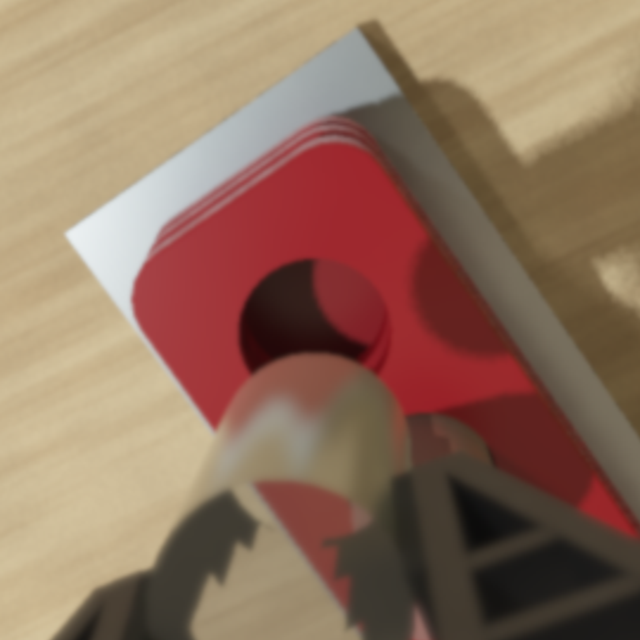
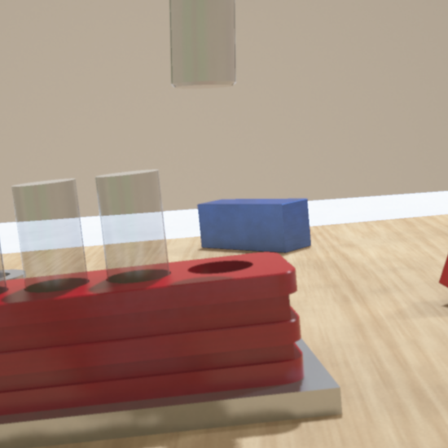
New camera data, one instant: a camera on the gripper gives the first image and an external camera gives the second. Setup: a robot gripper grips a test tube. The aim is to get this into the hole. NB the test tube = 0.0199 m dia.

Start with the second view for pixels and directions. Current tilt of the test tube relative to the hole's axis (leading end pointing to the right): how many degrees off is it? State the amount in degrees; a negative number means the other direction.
-5
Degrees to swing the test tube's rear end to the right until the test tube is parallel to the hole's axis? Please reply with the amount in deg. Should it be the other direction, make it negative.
-5
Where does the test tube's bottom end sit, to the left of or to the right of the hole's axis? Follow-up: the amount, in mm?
right, 0.3 mm
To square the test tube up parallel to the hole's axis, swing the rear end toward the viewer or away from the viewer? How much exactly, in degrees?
0°
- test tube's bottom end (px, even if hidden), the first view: (315, 445)
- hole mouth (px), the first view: (314, 333)
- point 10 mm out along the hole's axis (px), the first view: (314, 350)
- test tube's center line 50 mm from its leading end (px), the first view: (287, 576)
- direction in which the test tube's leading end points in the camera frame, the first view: [0.10, -0.14, 0.99]
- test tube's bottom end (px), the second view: (203, 86)
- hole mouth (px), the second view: (220, 266)
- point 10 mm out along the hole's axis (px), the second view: (217, 235)
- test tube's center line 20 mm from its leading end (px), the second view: (202, 19)
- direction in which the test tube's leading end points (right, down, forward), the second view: [0.03, 0.99, 0.15]
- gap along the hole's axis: 56.2 mm
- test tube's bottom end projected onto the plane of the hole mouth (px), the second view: (221, 266)
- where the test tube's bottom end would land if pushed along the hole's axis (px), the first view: (314, 331)
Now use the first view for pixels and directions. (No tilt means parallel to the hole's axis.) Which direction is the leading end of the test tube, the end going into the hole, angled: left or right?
right
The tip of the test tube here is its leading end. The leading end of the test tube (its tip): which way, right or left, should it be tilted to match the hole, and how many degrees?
Left, 3°
